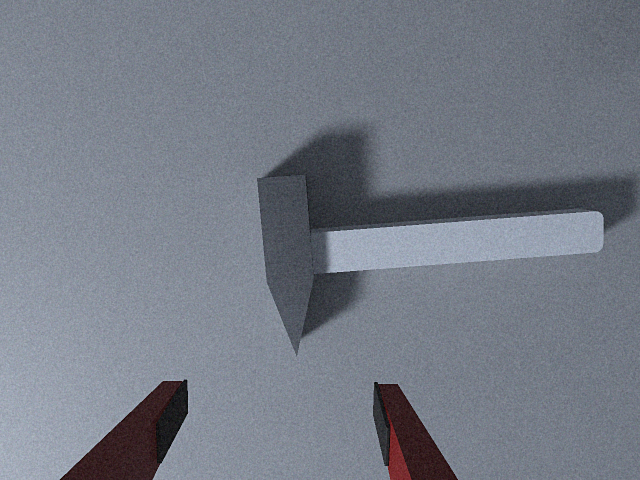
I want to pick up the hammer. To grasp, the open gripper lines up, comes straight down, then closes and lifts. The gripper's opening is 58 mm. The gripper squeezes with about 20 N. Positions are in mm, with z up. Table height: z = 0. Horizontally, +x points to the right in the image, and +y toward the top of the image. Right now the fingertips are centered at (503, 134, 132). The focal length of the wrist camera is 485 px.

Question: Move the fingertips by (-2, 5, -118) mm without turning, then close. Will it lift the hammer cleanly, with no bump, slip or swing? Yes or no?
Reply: Yes
